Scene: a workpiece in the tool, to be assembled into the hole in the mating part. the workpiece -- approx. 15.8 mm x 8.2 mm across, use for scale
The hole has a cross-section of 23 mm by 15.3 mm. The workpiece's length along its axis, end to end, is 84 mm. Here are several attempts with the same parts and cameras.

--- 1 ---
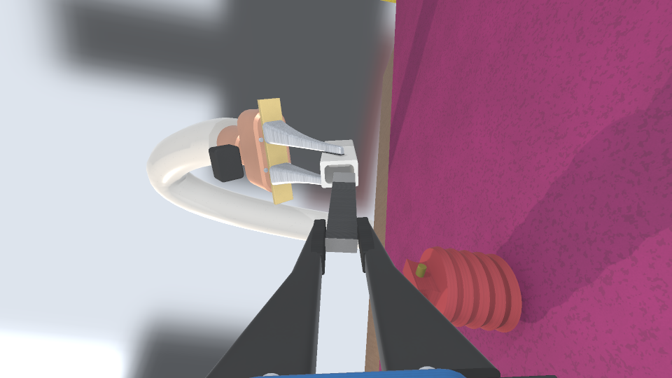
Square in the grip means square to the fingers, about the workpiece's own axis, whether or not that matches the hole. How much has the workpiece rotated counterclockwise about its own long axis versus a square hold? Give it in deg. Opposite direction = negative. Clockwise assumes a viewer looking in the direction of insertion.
-4
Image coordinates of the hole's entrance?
(339, 174)
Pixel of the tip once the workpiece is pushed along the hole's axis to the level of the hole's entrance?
(344, 173)

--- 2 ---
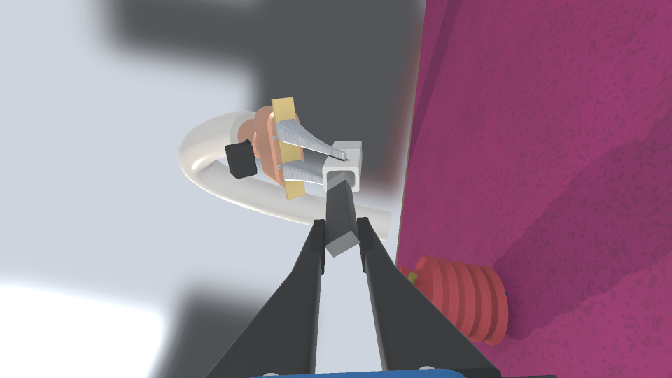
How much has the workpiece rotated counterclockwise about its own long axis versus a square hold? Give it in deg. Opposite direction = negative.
+31
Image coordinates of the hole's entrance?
(340, 179)
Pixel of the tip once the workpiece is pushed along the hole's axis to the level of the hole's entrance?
(340, 173)

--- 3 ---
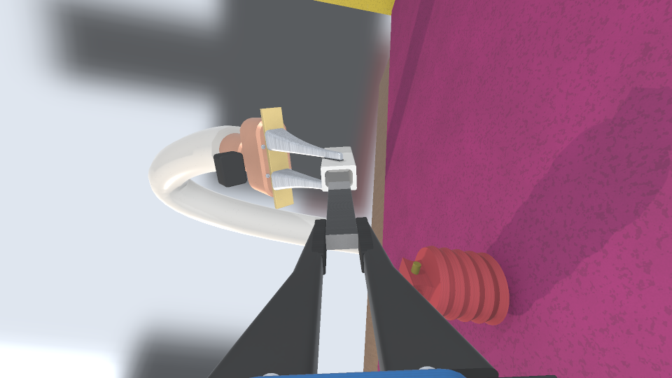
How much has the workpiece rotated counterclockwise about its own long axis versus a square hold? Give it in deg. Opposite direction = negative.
0
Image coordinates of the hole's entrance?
(338, 178)
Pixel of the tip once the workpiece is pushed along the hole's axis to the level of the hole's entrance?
(338, 178)

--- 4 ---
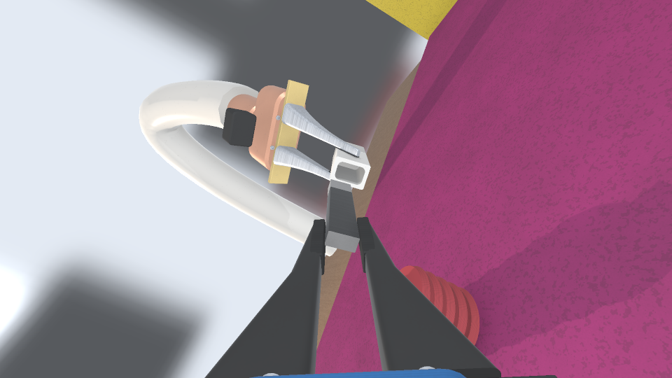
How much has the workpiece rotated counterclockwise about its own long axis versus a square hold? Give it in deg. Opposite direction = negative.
-19
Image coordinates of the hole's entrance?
(349, 173)
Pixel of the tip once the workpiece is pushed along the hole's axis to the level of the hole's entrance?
(339, 179)

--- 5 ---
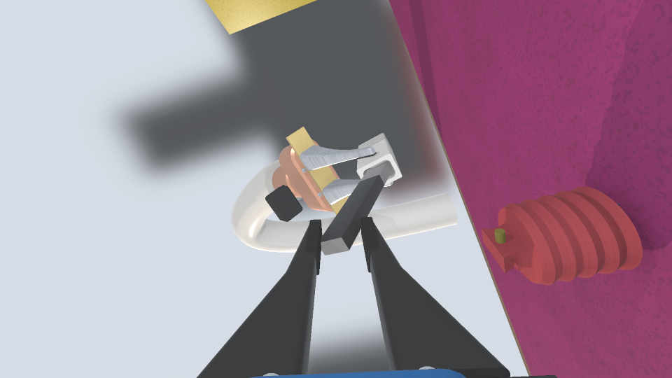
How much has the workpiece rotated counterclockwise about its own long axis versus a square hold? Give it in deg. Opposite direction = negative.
+29
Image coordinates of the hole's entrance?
(379, 173)
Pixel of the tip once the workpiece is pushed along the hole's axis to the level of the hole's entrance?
(378, 166)
